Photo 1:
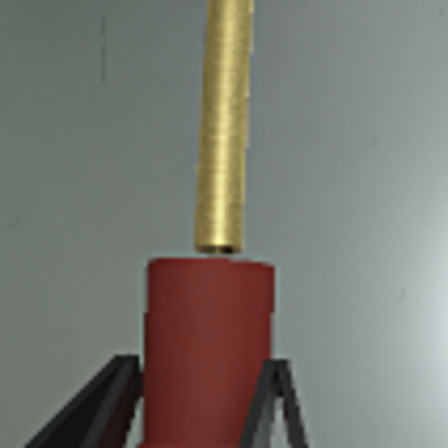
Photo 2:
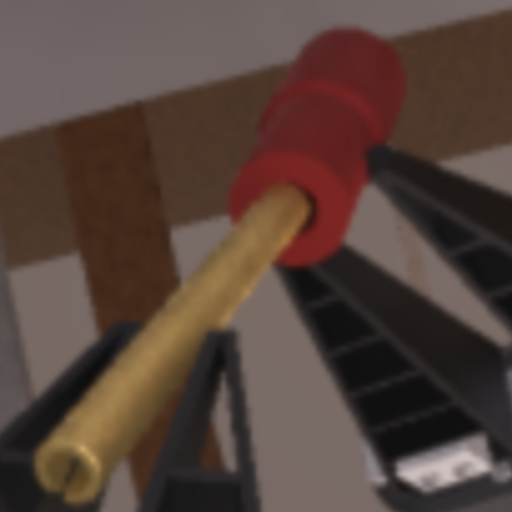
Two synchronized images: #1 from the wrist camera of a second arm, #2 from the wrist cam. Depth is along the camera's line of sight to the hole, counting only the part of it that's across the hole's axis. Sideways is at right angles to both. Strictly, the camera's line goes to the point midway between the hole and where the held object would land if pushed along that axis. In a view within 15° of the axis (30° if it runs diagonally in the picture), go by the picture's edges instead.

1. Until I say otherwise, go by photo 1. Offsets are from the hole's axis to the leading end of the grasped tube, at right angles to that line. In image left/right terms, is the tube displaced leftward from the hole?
No
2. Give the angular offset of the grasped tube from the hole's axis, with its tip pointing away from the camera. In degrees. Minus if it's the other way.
-7
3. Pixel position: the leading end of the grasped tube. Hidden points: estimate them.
[218, 249]
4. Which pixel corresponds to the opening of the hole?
[211, 264]
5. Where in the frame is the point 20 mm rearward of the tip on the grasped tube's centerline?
[223, 119]
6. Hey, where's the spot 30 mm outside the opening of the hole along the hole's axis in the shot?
[221, 61]
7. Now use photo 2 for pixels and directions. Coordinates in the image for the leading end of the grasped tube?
[284, 206]
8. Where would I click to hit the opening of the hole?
[288, 210]
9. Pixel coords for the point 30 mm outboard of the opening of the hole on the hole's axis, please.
[243, 308]
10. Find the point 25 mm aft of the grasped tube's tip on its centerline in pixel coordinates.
[231, 270]
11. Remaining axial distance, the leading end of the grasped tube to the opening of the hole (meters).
0.0023 m
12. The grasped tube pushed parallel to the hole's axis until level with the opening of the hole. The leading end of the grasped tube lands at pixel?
[287, 199]
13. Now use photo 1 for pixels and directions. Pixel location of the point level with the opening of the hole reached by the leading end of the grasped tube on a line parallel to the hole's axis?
[217, 266]
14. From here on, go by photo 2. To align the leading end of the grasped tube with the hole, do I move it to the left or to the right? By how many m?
0.0008 m right
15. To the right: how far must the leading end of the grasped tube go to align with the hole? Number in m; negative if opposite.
0.0008
